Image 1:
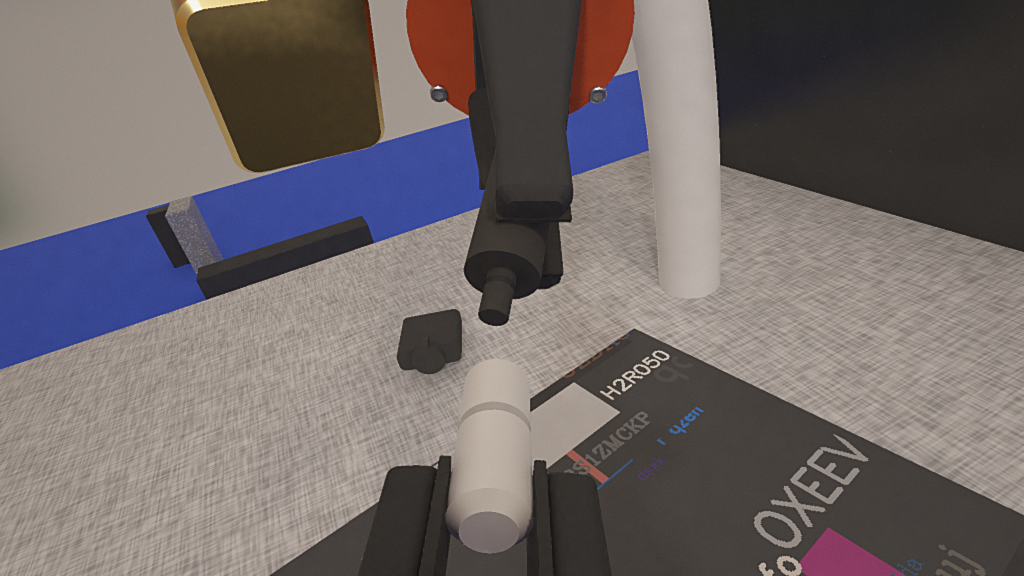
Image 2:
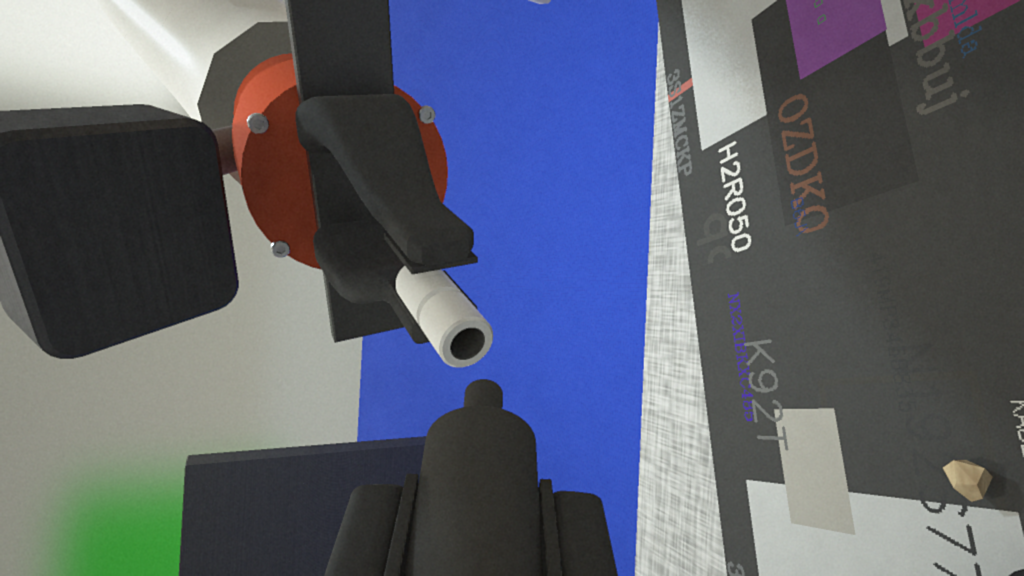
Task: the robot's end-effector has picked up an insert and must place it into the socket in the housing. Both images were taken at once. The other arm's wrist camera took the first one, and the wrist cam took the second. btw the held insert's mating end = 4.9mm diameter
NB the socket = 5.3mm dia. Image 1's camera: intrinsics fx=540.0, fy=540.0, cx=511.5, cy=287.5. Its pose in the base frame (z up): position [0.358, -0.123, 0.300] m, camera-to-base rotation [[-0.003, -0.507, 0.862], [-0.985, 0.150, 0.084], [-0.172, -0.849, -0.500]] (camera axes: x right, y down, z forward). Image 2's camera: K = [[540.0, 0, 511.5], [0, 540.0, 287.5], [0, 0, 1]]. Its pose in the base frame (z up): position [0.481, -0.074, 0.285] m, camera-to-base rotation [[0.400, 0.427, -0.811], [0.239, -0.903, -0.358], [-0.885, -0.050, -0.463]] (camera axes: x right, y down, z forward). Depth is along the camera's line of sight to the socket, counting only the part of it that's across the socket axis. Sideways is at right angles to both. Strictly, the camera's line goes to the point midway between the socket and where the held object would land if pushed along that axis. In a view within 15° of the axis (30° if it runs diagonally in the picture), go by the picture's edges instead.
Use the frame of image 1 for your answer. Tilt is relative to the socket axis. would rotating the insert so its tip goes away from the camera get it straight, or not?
no

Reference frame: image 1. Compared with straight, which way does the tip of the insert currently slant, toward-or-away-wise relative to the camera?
Away from the camera

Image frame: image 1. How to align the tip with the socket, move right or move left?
Right

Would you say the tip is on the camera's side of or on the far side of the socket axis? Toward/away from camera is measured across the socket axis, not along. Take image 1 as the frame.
Camera's side

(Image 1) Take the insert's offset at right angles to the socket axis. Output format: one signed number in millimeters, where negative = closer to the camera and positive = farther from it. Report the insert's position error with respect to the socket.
-3.2

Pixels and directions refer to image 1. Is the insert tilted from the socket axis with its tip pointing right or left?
Left

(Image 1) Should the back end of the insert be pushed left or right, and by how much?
Left, 6.6°

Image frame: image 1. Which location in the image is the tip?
(493, 317)

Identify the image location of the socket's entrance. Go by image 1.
(496, 384)

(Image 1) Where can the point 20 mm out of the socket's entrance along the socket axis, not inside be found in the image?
(500, 313)

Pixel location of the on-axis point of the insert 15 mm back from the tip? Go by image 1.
(508, 246)

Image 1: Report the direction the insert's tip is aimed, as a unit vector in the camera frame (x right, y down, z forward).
[-0.15, 0.79, -0.59]

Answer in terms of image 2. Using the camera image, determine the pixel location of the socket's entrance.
(467, 343)

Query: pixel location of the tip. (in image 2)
(483, 392)

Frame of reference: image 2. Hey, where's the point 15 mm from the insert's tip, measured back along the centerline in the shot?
(478, 494)

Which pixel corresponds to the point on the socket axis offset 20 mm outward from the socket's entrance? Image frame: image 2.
(532, 427)

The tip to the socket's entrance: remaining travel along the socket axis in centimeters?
1.27 cm

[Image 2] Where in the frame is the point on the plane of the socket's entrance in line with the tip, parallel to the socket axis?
(447, 342)

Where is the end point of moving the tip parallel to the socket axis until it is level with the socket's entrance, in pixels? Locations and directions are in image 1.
(489, 364)
